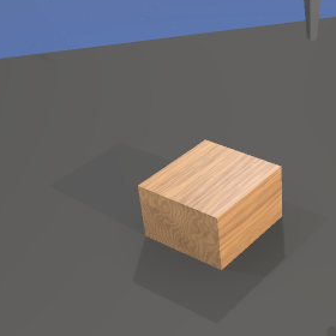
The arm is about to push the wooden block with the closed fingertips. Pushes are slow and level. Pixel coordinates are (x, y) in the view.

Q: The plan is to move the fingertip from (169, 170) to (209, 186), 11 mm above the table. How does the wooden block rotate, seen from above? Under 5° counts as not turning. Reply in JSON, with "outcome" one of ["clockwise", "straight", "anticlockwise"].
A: {"outcome": "clockwise"}
